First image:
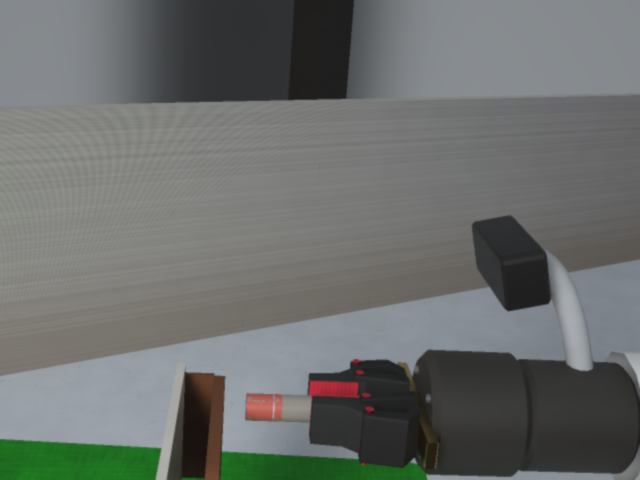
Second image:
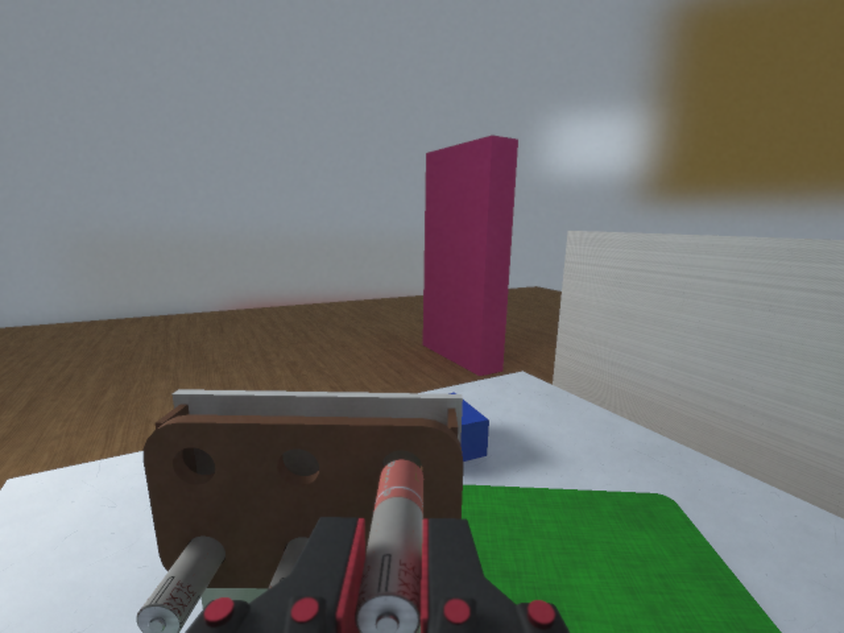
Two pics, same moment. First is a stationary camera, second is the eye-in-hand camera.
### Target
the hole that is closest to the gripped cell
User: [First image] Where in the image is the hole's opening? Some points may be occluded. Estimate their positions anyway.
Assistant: (223, 414)

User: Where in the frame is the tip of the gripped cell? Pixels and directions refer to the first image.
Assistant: (245, 406)

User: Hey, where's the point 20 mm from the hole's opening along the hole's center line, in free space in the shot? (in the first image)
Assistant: (261, 415)

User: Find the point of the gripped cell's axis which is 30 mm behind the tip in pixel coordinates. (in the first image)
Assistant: (301, 408)

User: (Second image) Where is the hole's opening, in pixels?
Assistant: (401, 469)

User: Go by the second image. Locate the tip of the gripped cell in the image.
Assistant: (402, 478)

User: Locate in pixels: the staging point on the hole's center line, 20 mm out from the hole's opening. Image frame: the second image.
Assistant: (397, 506)

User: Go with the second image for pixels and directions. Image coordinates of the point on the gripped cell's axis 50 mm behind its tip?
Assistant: (387, 620)

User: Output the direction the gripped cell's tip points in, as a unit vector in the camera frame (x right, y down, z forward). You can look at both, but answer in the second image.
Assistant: [-0.01, -0.24, 0.97]

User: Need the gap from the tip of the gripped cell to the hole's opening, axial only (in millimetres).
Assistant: 12 mm

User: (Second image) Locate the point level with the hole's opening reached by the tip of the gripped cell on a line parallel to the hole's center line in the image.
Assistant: (404, 458)

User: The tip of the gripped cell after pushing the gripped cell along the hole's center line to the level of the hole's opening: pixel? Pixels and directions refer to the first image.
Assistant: (223, 406)

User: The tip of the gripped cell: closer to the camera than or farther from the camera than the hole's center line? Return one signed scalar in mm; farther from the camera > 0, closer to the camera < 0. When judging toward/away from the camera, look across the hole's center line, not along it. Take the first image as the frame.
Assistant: -1

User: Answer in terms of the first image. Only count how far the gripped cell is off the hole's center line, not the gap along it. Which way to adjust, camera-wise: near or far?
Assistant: Far.

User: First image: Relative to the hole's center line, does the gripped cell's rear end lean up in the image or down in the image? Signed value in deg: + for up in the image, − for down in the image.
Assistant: 0
